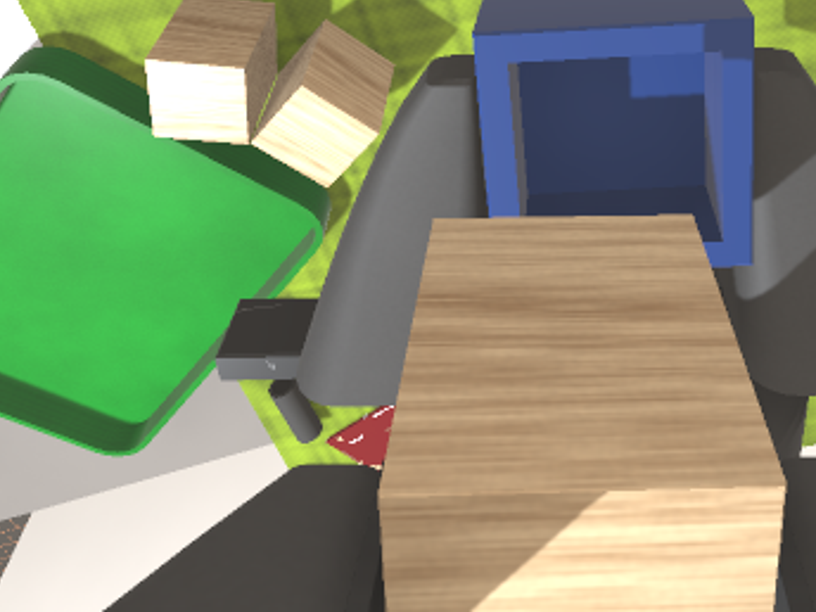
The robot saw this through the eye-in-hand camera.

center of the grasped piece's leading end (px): (563, 327)
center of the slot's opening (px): (618, 155)
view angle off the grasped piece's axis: 35°
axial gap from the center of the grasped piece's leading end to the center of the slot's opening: 30.0 mm
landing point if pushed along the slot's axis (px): (563, 192)
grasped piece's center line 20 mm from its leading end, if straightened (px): (562, 473)
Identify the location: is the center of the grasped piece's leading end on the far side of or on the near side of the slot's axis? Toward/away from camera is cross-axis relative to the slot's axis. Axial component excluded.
far side
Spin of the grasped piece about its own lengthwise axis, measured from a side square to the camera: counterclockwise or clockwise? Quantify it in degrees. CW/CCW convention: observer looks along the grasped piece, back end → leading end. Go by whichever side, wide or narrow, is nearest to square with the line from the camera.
3° clockwise
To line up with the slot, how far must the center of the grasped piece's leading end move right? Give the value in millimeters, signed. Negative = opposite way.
7.5
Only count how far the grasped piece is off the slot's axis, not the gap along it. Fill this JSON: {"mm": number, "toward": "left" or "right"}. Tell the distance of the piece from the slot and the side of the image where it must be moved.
{"mm": 7.5, "toward": "right"}
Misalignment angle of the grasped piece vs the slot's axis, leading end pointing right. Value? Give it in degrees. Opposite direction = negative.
-2
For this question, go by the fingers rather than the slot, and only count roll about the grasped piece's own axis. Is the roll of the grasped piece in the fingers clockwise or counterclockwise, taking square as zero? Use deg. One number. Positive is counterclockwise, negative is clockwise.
-1
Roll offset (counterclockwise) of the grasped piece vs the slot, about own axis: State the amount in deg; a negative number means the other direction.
-4
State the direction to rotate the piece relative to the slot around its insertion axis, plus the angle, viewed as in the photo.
counterclockwise, 4°
